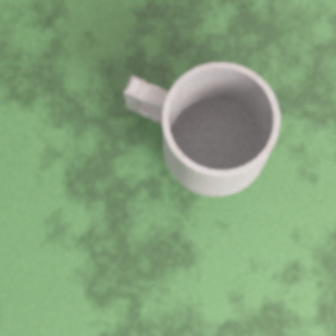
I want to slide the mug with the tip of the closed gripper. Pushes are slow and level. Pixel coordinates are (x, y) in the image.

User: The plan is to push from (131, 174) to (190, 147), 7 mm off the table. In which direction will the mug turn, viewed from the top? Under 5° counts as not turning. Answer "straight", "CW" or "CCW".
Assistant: straight
